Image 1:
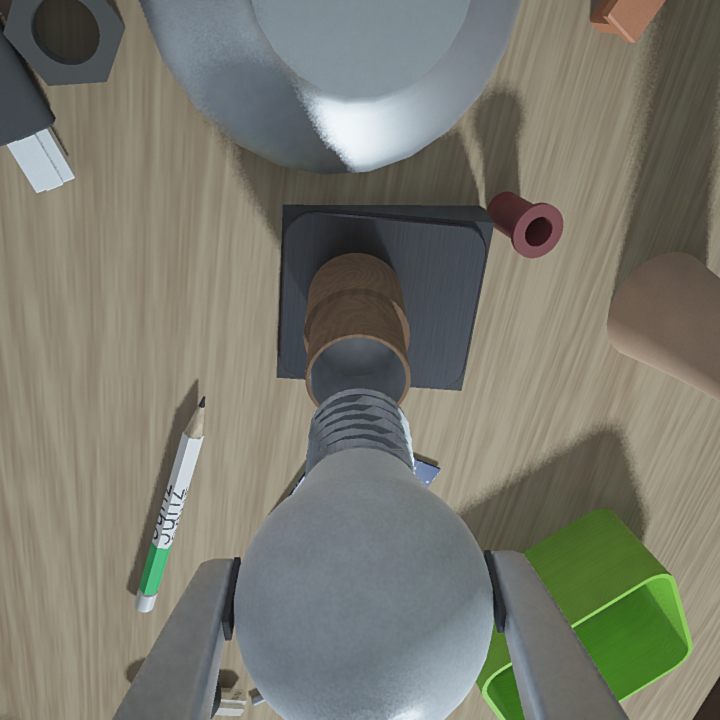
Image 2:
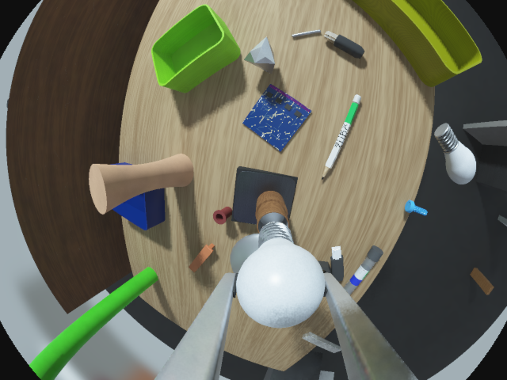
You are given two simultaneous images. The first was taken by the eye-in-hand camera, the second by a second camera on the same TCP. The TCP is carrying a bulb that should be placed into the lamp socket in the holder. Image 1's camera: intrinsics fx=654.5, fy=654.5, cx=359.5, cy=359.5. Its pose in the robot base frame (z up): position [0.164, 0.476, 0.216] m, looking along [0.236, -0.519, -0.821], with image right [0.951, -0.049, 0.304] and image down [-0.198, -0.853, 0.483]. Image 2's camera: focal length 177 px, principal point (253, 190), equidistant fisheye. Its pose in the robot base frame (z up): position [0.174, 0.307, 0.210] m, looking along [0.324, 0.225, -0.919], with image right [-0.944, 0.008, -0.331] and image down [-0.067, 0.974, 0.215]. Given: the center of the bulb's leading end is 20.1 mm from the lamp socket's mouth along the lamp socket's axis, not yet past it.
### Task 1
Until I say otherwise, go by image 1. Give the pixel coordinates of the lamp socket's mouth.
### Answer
(357, 380)

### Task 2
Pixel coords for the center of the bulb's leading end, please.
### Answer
(359, 428)

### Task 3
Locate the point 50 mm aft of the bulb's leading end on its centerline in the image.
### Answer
(363, 578)

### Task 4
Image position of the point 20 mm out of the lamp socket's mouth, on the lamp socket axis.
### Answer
(359, 420)

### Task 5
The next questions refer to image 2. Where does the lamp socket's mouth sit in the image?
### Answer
(273, 226)

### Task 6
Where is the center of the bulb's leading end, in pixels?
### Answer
(274, 235)

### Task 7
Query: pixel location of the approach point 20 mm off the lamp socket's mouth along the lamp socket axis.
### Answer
(274, 237)

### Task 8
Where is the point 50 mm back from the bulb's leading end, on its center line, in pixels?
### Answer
(279, 278)

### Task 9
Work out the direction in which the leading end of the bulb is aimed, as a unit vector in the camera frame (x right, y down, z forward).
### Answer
[0.05, -0.27, 0.96]

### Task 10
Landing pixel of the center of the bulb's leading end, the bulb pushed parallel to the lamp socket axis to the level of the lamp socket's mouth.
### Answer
(273, 224)

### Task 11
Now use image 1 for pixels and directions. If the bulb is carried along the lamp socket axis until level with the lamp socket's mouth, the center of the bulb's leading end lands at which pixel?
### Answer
(358, 387)

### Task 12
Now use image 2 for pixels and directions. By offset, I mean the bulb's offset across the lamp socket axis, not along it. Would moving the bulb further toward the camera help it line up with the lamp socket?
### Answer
No

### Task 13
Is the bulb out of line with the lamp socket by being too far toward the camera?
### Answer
Yes

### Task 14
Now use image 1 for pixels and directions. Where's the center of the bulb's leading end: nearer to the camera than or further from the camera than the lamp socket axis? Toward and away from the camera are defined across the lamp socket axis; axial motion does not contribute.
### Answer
further

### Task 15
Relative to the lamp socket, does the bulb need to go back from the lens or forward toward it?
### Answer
Forward toward the lens, 2.4 mm.
